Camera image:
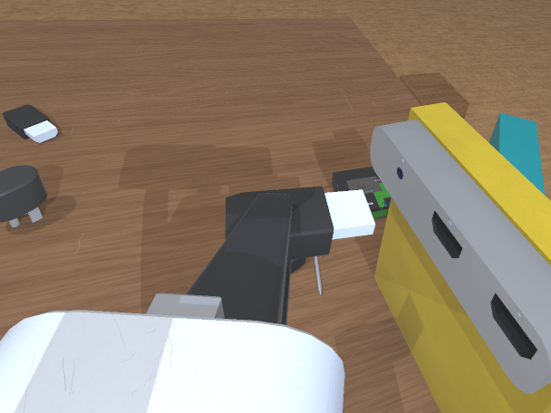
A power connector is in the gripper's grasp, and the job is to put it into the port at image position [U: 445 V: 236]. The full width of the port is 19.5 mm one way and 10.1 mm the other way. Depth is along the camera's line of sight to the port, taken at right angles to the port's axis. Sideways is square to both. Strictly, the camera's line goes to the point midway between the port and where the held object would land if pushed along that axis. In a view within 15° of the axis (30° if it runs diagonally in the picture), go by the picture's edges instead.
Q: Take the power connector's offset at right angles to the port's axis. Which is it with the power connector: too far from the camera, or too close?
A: Too far from the camera, 10.1 mm.
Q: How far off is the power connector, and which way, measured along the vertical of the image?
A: 17.3 mm toward the top
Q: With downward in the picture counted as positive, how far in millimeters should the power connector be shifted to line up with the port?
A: +17.3 mm
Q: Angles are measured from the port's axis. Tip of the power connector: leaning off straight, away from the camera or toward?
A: Toward
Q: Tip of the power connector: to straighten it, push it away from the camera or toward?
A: Away
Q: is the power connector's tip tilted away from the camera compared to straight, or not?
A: no
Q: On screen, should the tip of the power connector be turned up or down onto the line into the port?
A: up
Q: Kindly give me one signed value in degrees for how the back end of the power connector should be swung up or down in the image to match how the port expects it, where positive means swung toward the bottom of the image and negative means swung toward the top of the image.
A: +9°
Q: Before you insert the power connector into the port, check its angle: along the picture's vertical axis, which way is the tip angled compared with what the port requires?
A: Down
